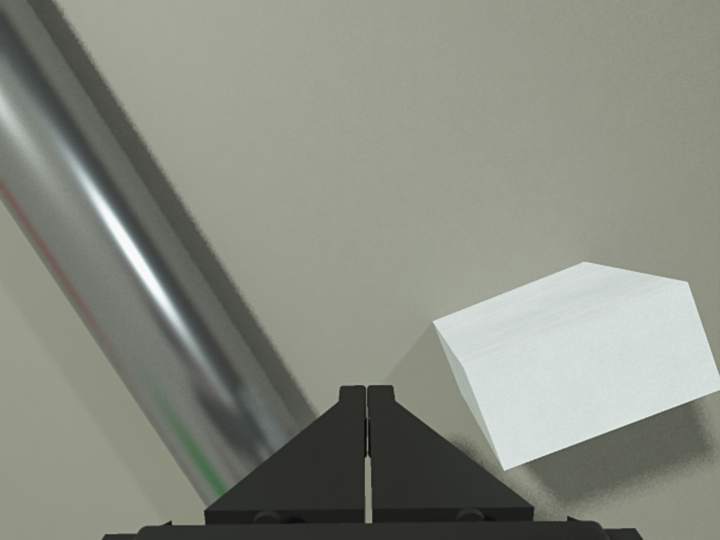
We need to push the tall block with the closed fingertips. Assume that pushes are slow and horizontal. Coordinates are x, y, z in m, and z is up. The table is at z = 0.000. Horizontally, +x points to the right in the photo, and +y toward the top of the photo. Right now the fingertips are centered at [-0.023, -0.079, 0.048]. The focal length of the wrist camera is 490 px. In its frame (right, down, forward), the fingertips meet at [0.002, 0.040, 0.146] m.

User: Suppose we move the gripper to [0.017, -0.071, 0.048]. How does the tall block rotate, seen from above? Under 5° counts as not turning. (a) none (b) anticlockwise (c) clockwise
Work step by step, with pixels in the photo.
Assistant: The push goes from [366, 403] to [502, 378].
In the photo, it goes mostly right.
The center of mass is at [551, 348]. Projected to the push's height, it's at [574, 364].
The push's line passes through the center of mass.
Pushing right, through the center of mass, slides it with almost no turn.
Answer: a
